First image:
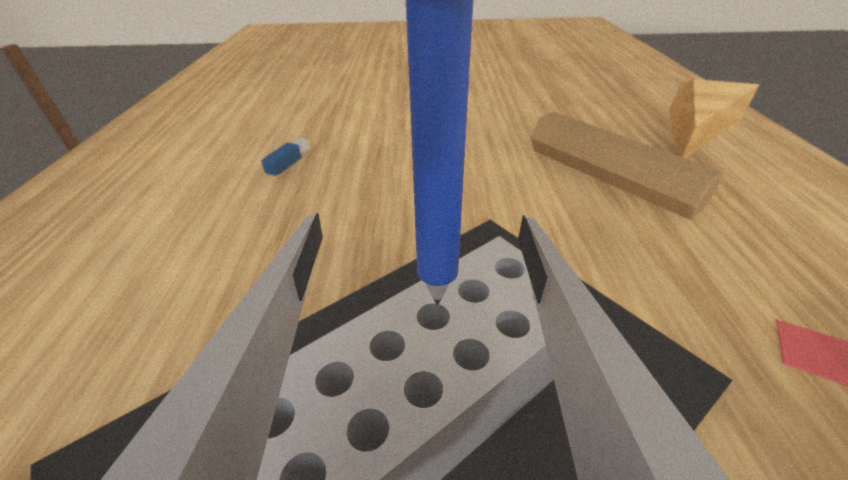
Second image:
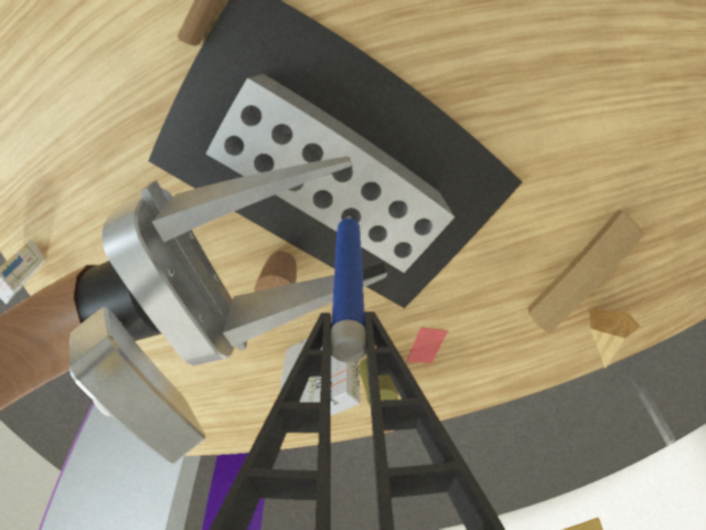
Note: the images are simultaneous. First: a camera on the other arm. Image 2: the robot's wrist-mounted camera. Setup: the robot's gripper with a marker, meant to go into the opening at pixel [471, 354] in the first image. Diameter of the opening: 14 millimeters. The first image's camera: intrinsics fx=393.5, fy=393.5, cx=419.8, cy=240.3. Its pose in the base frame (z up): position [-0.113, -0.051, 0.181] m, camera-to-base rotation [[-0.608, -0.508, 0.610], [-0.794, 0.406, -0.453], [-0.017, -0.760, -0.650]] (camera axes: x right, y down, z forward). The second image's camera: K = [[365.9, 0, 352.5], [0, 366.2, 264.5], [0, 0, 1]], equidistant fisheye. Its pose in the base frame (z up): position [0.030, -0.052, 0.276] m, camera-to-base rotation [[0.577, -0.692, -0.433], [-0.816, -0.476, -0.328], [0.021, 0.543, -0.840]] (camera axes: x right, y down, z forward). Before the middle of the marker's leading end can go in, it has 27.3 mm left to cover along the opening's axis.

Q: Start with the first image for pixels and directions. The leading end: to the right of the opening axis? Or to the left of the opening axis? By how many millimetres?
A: 13.2 mm left
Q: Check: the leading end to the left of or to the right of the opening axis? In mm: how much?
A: 13.2 mm left
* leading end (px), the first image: [437, 302]
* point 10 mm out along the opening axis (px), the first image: [473, 338]
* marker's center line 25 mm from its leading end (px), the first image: [437, 248]
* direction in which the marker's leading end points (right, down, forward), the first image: [0.02, 0.75, 0.66]
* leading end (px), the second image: [348, 216]
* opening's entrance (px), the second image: [351, 217]
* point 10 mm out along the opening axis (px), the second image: [351, 223]
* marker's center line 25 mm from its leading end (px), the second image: [348, 236]
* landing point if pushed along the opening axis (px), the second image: [348, 199]
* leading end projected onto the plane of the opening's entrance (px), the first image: [436, 349]
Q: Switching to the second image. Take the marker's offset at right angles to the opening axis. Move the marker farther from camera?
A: Yes
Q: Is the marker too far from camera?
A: No
